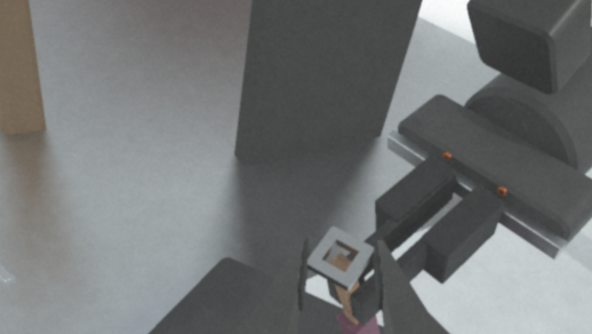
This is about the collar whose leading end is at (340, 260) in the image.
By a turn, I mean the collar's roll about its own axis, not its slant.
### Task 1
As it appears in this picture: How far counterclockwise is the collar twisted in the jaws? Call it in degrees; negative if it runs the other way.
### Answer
-31.8
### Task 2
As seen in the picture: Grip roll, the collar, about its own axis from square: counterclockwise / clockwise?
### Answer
Clockwise
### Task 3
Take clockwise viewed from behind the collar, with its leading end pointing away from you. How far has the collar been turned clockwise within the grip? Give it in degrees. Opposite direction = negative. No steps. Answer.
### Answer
31.8
